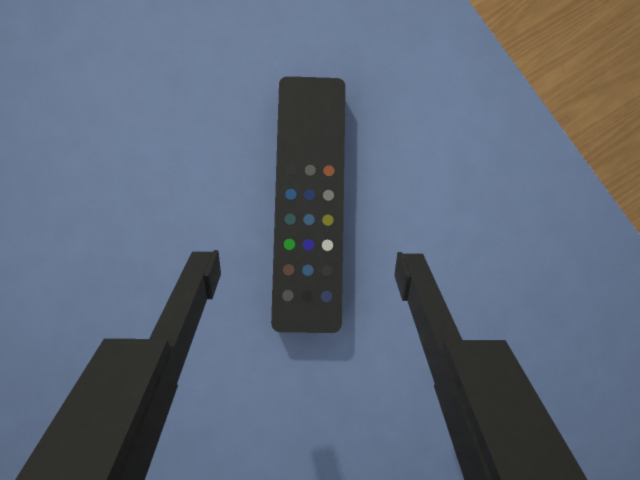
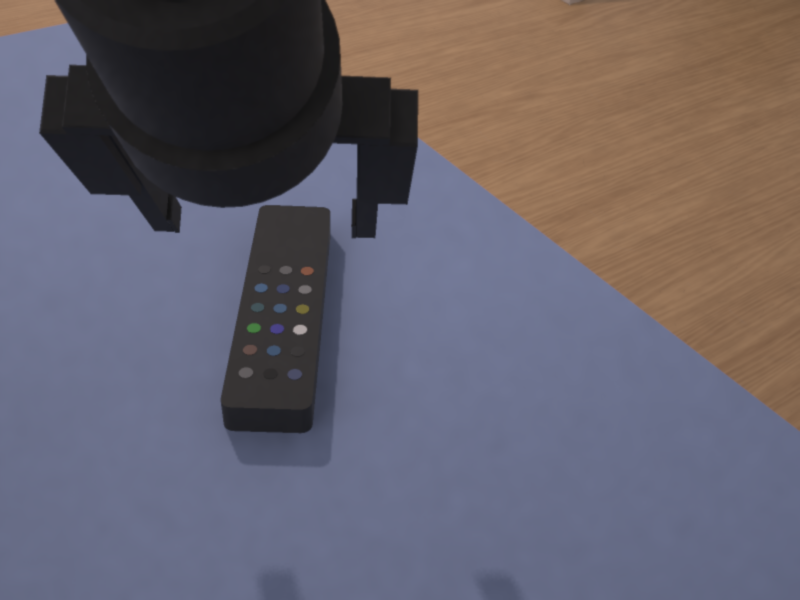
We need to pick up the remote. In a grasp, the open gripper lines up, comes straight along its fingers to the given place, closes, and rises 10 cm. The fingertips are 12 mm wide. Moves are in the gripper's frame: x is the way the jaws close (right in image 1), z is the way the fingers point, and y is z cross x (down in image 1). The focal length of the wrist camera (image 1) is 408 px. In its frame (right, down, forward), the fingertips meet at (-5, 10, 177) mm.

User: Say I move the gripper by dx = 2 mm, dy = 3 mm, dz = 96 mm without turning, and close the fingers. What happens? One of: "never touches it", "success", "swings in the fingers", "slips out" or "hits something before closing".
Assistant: success
